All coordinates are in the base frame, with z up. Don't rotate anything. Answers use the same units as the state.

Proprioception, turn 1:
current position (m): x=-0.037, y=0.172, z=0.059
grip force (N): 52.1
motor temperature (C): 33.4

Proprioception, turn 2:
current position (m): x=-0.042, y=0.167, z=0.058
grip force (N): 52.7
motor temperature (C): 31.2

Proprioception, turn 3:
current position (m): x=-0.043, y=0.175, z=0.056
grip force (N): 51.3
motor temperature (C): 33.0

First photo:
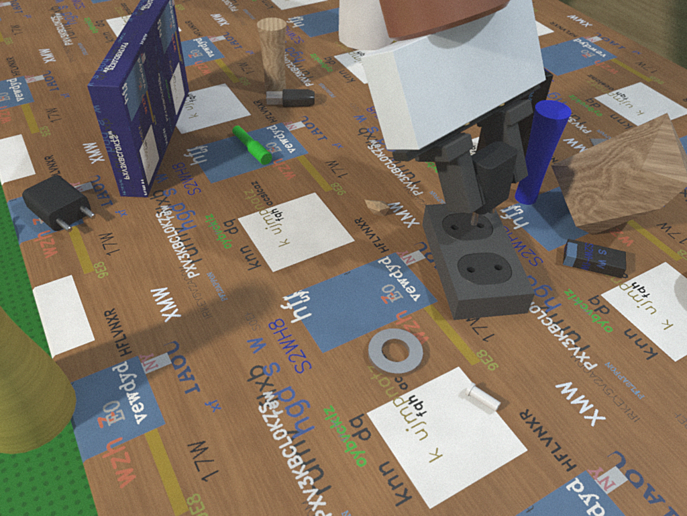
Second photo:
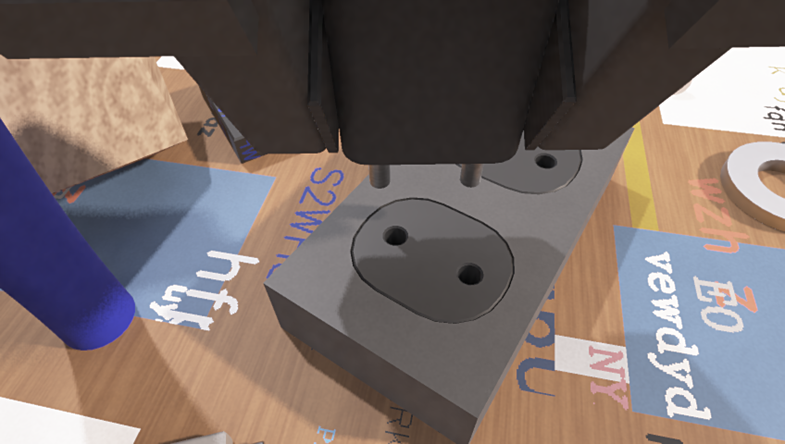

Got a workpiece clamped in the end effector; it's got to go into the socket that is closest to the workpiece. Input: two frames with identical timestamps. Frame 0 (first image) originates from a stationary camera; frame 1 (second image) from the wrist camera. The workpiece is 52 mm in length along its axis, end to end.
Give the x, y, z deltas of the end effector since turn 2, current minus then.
x=-0.001, y=0.008, z=-0.002
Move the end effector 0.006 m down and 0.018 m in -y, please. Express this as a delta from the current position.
x=0.000, y=-0.018, z=-0.006
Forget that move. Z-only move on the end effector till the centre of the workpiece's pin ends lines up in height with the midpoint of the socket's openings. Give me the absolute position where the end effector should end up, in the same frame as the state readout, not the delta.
x=-0.043, y=0.175, z=0.043
